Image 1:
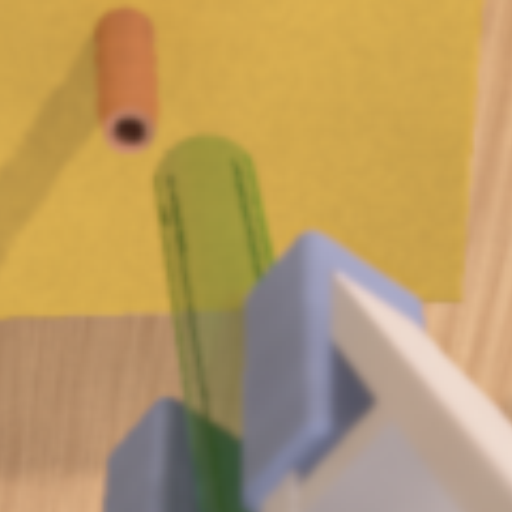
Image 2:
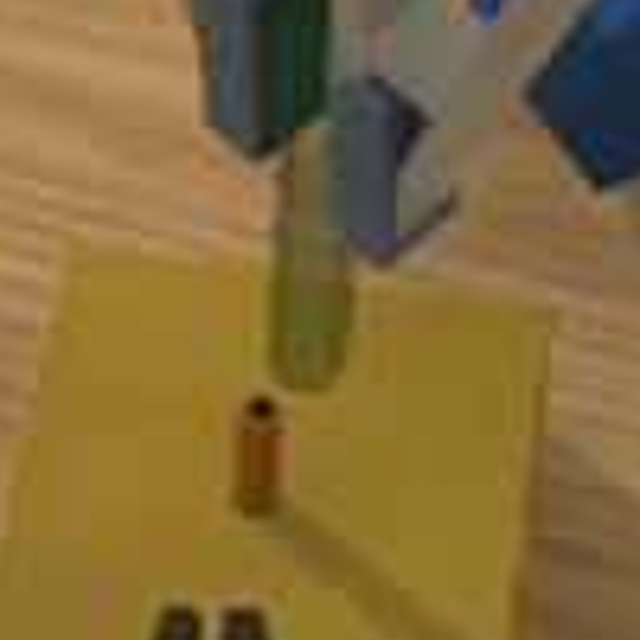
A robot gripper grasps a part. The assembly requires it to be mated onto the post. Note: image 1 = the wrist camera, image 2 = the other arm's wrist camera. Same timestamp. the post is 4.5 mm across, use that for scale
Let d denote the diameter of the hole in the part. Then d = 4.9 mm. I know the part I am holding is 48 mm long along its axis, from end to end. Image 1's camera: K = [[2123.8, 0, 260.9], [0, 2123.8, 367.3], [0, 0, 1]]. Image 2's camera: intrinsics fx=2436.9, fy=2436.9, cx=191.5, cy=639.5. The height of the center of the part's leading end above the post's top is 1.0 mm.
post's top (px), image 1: (129, 131)
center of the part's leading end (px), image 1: (204, 178)
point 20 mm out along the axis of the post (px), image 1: (137, 295)
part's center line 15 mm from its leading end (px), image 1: (226, 297)
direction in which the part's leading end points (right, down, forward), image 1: [-0.11, -0.57, 0.82]
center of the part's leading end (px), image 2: (306, 361)
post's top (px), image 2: (260, 409)
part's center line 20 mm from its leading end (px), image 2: (318, 207)
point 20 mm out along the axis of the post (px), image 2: (268, 266)
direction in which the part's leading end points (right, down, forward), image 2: [0.00, 0.51, 0.86]
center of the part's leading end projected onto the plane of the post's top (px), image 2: (306, 368)
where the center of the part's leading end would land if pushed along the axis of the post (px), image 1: (203, 170)
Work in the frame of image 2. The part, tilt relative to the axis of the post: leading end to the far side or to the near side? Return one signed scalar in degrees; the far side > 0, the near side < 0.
-2.1
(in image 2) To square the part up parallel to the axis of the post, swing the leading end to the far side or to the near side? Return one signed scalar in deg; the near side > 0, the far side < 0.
-2.1
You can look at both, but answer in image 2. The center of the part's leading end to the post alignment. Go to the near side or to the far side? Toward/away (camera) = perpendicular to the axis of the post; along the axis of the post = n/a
near side
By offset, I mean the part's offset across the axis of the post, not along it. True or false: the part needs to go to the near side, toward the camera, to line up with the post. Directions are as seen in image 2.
True
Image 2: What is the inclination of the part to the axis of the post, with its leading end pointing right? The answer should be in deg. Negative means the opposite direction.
0.4
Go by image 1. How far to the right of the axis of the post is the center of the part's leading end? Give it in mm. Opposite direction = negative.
4.8
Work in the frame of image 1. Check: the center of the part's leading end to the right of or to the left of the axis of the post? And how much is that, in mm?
4.8 mm right
